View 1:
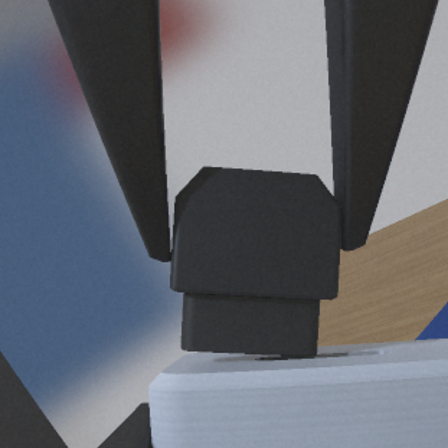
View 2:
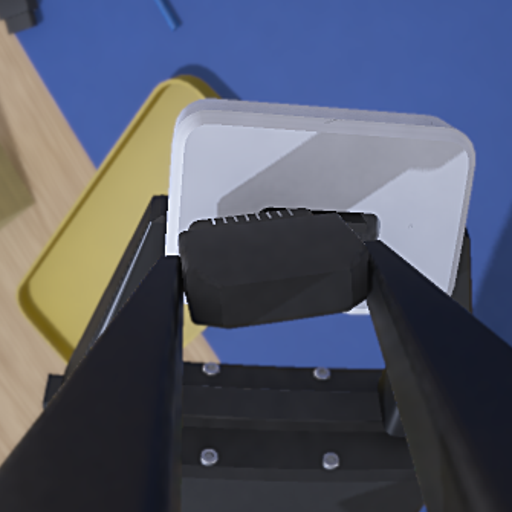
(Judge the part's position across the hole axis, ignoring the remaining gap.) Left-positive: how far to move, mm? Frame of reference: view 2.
-13.2 mm

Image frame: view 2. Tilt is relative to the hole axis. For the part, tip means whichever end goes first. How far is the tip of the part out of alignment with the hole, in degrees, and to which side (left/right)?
5.6 degrees, left

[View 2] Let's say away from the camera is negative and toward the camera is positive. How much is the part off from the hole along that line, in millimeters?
+4.8 mm

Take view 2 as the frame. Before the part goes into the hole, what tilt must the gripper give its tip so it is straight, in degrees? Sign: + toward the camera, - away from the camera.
-2.7°

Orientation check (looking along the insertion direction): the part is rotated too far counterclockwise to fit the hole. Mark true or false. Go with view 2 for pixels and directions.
True

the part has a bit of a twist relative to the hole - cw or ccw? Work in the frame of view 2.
ccw

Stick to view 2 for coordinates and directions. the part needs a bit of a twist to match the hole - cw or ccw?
cw
